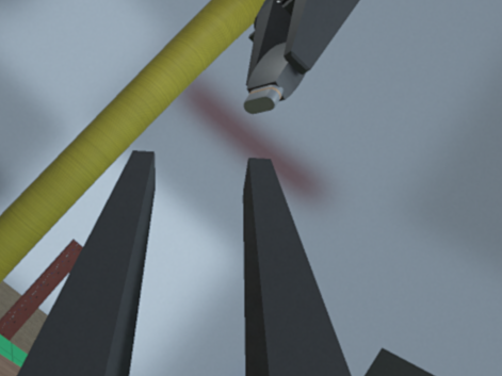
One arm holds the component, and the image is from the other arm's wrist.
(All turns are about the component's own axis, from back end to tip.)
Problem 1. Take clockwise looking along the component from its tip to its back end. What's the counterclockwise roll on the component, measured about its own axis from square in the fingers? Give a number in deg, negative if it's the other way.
-19
